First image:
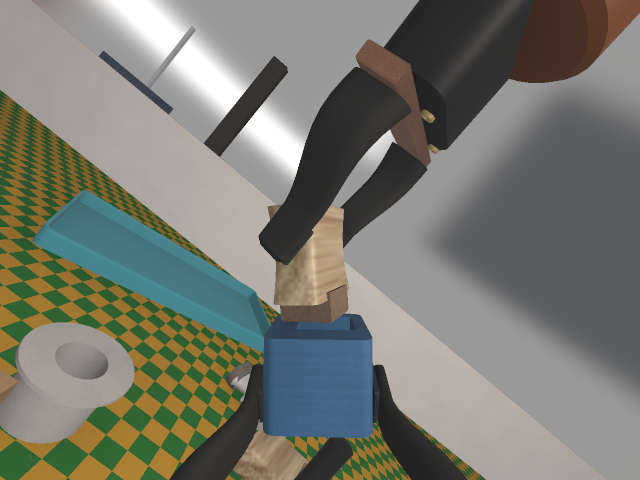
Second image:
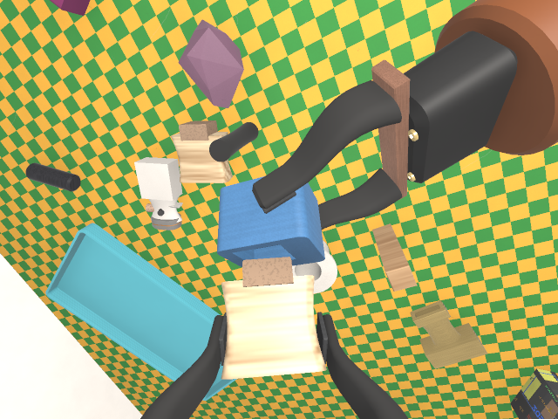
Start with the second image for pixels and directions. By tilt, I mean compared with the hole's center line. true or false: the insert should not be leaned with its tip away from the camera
false

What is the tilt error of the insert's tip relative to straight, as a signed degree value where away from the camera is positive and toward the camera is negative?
-4°

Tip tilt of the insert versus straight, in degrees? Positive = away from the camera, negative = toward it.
-4°

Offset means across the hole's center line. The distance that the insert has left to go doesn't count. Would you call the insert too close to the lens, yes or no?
No

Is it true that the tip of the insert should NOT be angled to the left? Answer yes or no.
yes

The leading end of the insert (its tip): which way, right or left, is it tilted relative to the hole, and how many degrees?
Left, 2°
